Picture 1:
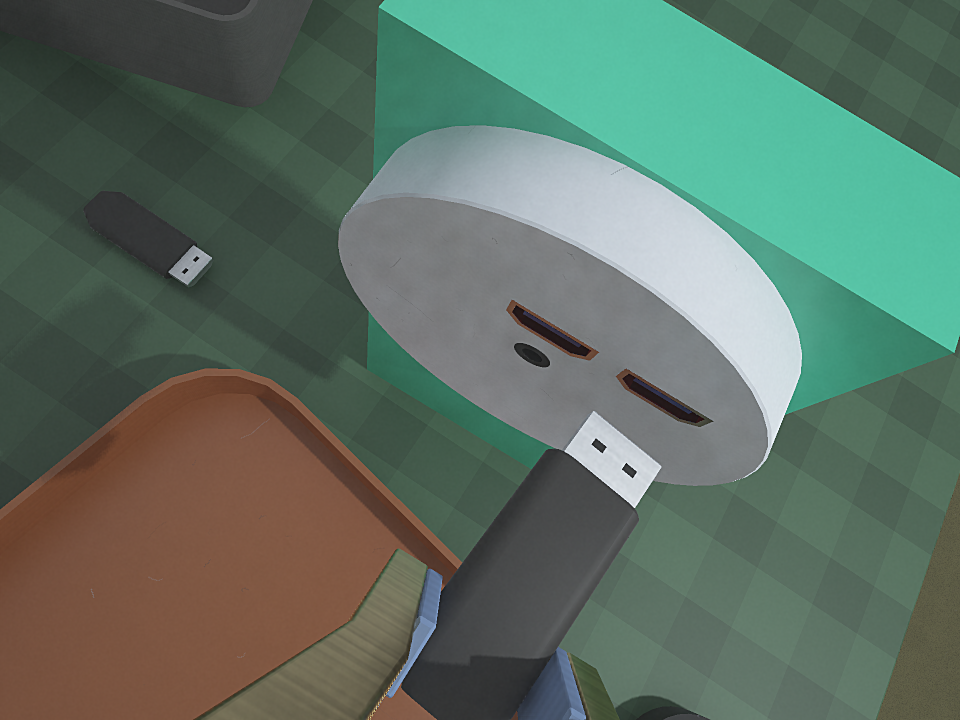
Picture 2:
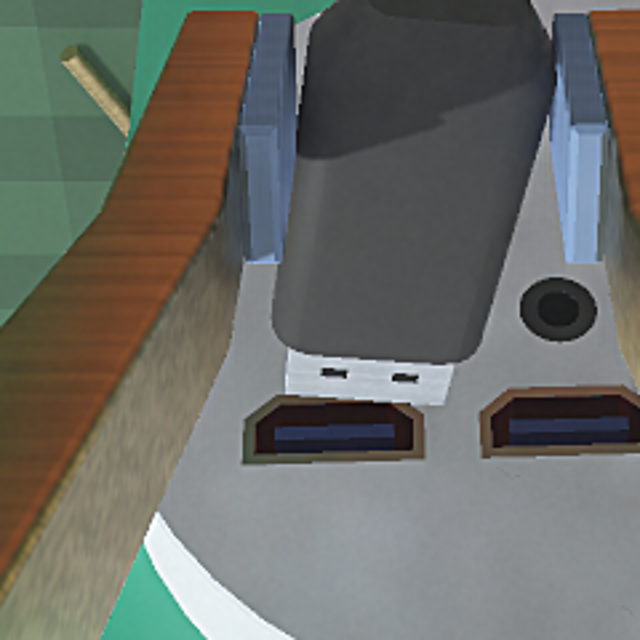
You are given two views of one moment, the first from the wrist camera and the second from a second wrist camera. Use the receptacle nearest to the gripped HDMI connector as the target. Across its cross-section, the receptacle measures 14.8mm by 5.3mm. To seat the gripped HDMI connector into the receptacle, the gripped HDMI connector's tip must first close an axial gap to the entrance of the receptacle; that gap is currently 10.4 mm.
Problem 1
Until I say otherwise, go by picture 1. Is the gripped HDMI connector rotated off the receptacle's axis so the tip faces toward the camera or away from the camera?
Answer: Away
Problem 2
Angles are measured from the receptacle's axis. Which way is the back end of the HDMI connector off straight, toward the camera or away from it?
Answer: Toward the camera, by 3.2°.
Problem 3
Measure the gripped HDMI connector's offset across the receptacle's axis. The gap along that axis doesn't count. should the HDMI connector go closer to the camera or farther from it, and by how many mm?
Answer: farther from the camera, 2.3 mm
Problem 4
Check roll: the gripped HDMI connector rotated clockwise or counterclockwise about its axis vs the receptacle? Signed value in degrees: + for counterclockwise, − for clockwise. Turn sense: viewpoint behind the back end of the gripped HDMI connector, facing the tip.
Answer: -1.7
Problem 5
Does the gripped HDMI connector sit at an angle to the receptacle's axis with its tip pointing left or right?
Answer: Right
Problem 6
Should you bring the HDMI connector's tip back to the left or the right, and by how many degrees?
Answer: The left, 7.5°
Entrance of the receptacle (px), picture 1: (660, 399)
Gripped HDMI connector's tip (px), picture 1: (622, 440)
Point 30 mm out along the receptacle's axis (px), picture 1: (583, 558)
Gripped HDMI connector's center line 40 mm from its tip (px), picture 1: (474, 653)
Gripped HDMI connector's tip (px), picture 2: (364, 379)
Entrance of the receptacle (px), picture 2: (334, 427)
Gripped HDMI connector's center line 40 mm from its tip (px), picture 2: (427, 85)
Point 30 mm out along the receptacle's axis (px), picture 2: (319, 231)
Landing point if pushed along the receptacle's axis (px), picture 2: (367, 440)
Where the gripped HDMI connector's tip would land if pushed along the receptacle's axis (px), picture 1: (648, 388)
